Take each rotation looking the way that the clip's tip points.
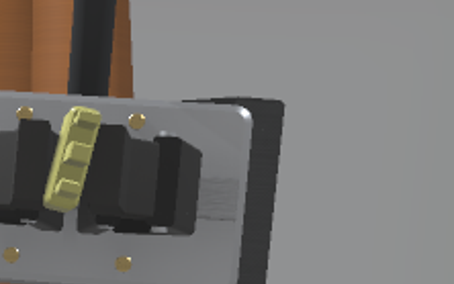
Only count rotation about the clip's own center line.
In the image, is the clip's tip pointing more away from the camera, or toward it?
toward
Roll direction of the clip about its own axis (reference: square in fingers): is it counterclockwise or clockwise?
counterclockwise
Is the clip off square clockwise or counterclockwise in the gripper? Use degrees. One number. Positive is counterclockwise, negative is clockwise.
10
